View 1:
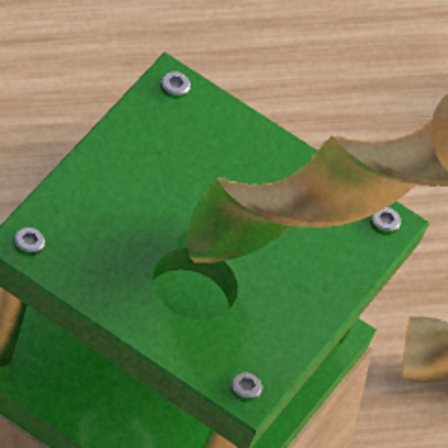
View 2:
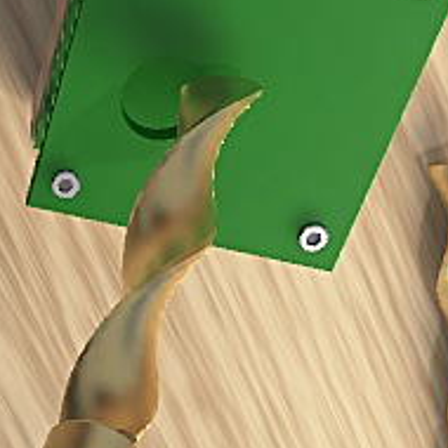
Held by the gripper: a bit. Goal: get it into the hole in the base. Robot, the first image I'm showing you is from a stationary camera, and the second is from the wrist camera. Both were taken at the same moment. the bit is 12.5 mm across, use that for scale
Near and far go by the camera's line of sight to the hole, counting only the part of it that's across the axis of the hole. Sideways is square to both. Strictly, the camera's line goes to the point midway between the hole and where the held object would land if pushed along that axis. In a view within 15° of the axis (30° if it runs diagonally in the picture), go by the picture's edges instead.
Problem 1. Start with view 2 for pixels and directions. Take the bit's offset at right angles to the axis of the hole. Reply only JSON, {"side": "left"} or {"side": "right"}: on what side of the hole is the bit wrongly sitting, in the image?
{"side": "right"}
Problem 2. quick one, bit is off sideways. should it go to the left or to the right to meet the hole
to the left
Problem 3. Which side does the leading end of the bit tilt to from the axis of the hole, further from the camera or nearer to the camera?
nearer
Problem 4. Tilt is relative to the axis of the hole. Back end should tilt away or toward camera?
toward
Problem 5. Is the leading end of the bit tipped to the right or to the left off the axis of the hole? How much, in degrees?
right, 21°
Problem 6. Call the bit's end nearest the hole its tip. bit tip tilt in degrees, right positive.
21
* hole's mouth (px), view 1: (195, 283)
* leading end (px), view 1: (205, 225)
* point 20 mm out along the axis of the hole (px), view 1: (225, 203)
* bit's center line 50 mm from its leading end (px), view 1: (392, 161)
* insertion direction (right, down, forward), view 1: [-0.12, 0.47, 0.87]
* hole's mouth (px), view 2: (164, 98)
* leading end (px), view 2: (220, 90)
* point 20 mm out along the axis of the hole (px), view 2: (169, 139)
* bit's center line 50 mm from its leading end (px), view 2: (130, 344)
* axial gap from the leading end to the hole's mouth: 3.9 mm
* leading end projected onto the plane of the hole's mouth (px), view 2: (218, 83)
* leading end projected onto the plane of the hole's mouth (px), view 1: (200, 240)
